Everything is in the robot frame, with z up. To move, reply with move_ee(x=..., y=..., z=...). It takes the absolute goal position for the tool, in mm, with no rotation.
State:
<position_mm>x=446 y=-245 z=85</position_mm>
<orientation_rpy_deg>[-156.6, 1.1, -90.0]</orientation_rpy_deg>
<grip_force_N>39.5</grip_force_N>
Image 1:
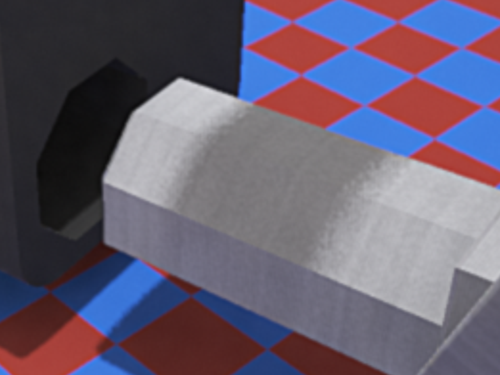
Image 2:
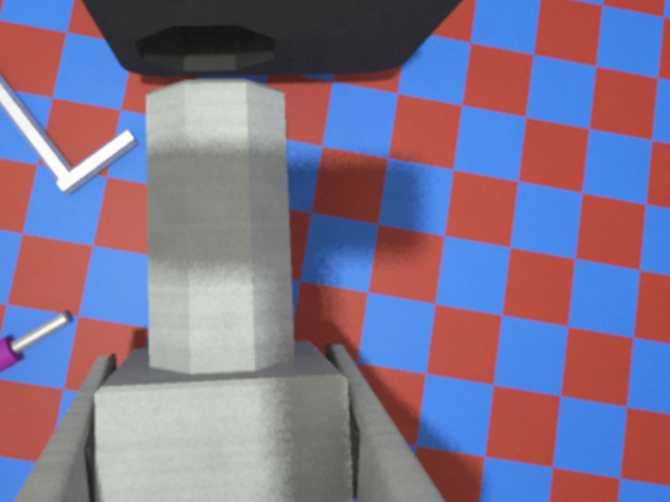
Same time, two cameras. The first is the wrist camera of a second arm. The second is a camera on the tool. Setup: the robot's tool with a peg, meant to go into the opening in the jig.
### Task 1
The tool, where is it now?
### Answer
x=446 y=-245 z=85

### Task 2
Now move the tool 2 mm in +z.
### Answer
move_ee(x=446, y=-245, z=87)
